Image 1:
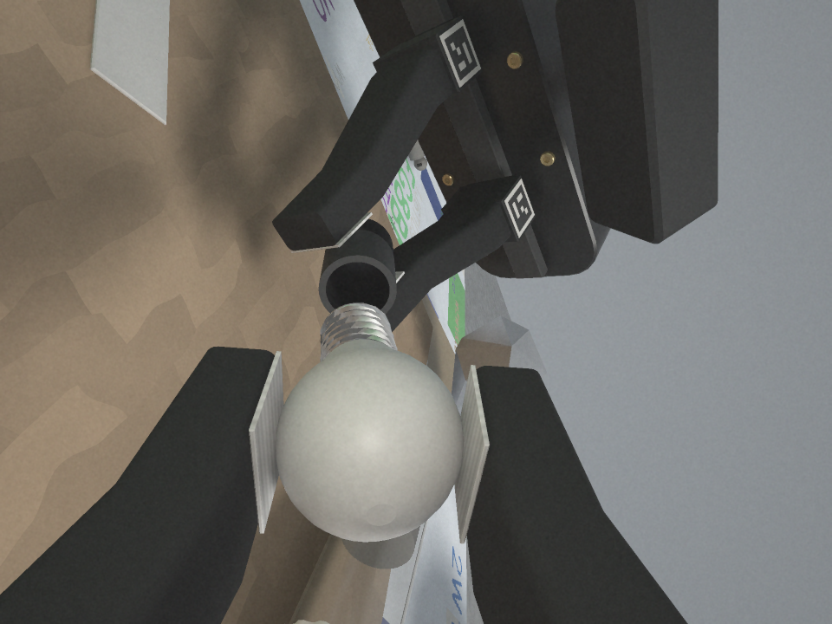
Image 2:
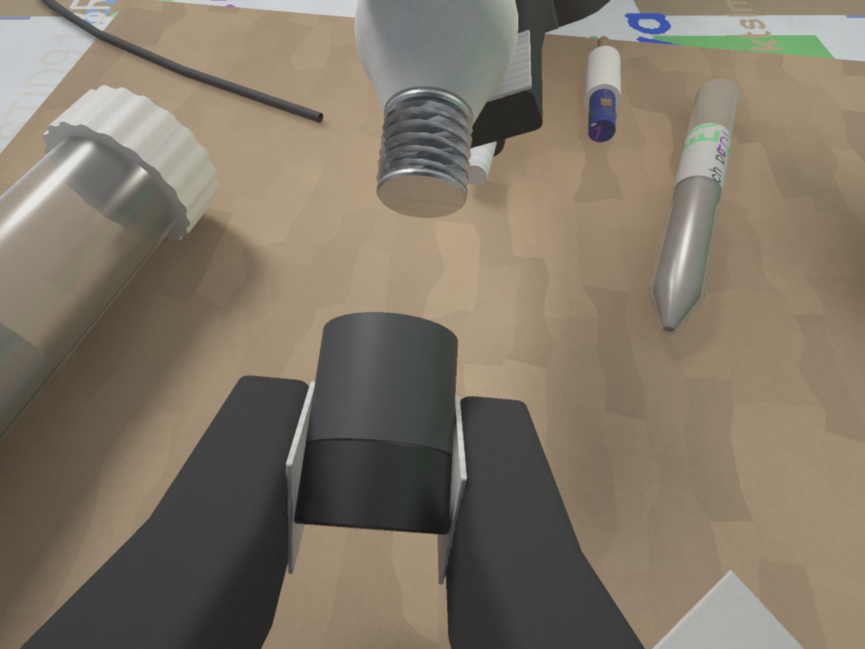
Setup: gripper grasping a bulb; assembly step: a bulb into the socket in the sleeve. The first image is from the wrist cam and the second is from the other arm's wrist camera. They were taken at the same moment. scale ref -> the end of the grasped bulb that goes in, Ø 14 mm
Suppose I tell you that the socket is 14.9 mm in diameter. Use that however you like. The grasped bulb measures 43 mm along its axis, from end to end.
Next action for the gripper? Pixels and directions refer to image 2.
Swing the bulb's rear end 6 degrees away from the camera, pivoting on its leading end. Move the bulb 2 mm left and 1 mm away from the camera. Then push it straight in.
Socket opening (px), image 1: (357, 290)
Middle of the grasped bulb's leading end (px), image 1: (355, 332)
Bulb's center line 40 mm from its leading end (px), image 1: (378, 493)
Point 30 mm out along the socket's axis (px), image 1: (354, 369)
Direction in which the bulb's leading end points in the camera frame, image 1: [-0.16, -0.46, 0.87]
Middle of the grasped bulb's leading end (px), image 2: (421, 198)
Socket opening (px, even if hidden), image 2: (390, 338)
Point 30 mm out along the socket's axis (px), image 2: (409, 158)
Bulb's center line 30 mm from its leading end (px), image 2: (436, 33)
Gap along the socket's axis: 22 mm
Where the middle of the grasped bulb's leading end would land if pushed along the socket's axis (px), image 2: (409, 336)
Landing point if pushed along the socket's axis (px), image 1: (358, 280)
